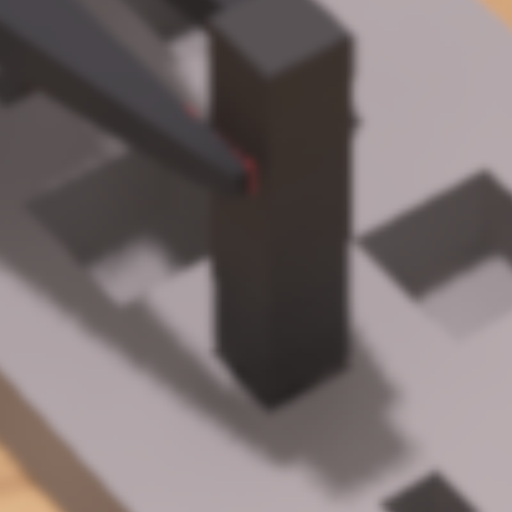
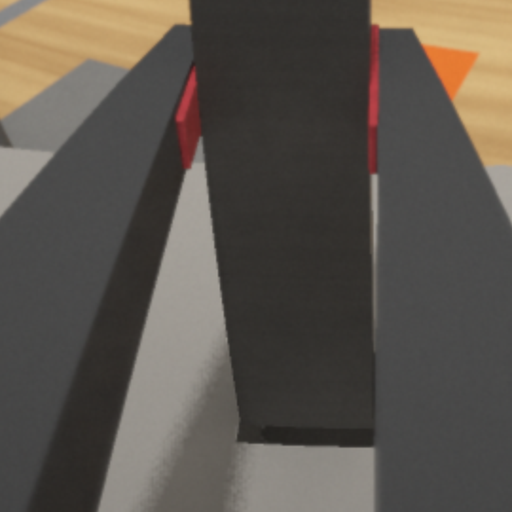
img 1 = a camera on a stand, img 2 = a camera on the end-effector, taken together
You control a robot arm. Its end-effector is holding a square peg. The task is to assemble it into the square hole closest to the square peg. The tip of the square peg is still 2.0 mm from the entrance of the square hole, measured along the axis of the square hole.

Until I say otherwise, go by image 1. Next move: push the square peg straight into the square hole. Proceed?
Yes. It's lined up and straight, so push it straight in.
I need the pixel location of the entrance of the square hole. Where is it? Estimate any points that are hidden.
[280, 358]
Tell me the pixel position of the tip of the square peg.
[281, 351]
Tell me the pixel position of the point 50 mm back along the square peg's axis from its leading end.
[280, 97]
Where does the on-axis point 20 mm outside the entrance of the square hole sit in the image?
[280, 261]
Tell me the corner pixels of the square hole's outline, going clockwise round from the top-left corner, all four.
[207, 350], [291, 304], [353, 366], [269, 414]
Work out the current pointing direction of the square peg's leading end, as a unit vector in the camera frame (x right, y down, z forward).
[-0.02, 0.72, 0.70]
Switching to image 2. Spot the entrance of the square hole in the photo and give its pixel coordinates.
[309, 396]
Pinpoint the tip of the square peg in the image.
[310, 383]
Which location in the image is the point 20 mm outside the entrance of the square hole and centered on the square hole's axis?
[300, 271]
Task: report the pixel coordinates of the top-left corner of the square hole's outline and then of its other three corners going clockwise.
[251, 348], [376, 351], [376, 447], [236, 442]
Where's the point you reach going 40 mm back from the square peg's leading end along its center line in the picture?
[291, 82]
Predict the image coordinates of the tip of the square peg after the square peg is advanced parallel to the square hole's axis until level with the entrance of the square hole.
[311, 394]
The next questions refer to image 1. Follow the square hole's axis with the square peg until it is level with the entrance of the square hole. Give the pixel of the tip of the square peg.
[281, 360]
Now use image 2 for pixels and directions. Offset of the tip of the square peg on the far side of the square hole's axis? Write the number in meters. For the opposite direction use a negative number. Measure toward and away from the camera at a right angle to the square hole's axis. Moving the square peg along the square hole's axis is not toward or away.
0.0003
